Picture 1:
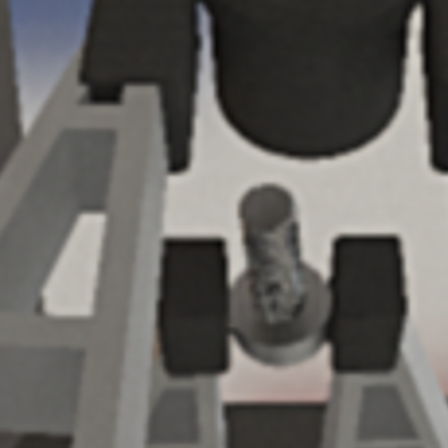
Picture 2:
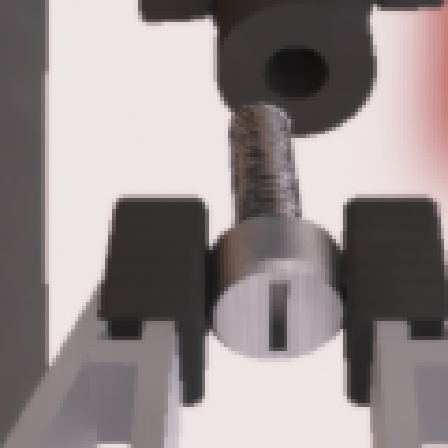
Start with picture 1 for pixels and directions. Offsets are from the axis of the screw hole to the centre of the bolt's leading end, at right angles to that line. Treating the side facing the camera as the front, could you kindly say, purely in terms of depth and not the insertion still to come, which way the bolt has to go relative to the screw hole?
Toward the back
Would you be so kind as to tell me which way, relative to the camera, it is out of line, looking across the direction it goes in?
Toward the camera
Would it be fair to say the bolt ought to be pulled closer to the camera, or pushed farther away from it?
pushed
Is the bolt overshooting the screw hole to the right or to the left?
left
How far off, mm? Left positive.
5.4 mm
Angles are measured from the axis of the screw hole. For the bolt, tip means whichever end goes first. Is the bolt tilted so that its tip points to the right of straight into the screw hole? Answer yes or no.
no
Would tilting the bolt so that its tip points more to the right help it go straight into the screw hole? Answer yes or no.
yes
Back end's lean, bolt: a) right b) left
a
